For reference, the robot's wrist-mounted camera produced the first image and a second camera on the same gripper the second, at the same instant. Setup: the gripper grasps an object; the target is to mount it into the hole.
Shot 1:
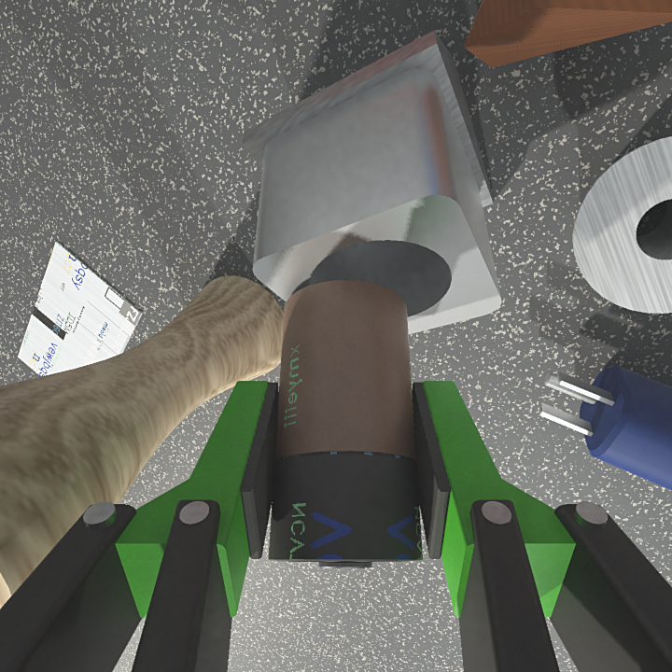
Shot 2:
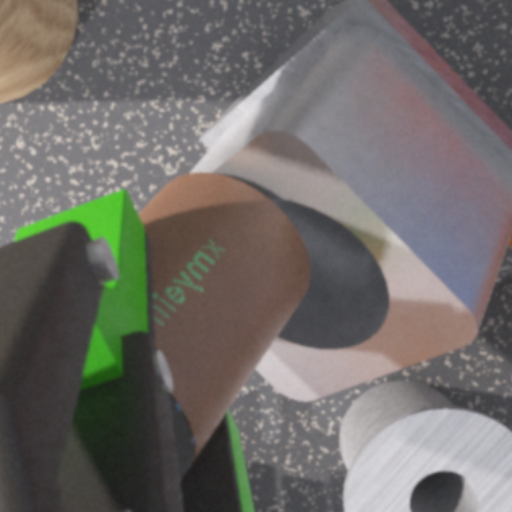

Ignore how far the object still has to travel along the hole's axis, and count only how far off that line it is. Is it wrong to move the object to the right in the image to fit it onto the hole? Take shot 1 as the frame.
No

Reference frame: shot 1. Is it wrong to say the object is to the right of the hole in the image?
Yes

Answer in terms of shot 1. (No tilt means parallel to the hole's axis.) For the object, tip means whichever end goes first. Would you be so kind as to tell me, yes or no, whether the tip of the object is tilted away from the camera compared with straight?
No

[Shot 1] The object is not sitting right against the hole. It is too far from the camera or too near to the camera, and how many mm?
Too far from the camera, by 9.1 mm.
